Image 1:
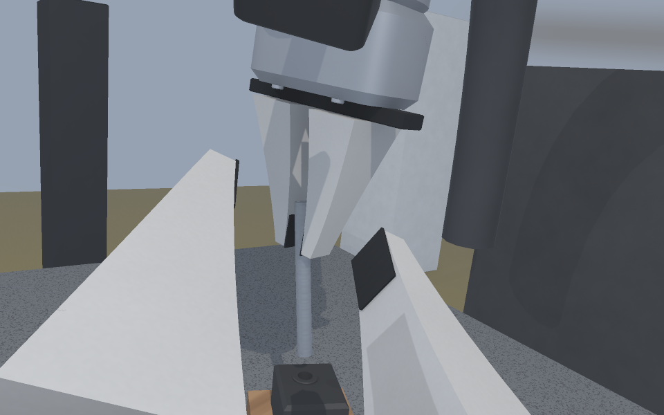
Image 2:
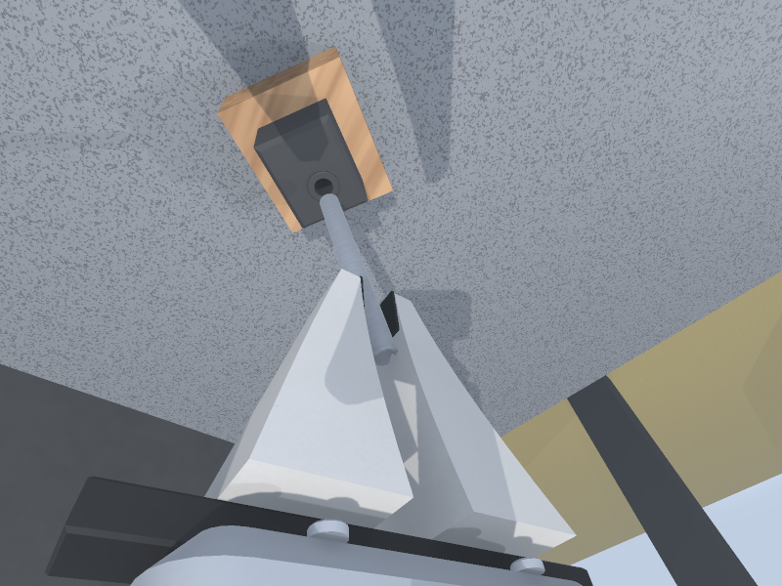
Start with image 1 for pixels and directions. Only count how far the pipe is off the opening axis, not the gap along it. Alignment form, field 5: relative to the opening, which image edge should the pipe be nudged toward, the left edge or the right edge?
Right edge
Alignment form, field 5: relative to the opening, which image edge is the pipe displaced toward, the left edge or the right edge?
Left edge
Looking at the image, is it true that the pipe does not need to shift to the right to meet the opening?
No
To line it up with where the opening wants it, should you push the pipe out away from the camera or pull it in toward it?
Pull in
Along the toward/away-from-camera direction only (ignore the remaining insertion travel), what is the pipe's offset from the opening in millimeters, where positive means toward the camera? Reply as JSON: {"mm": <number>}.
{"mm": -1.2}
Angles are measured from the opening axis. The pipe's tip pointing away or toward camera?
toward
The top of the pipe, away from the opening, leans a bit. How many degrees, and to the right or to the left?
7° to the left
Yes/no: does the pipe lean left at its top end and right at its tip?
yes
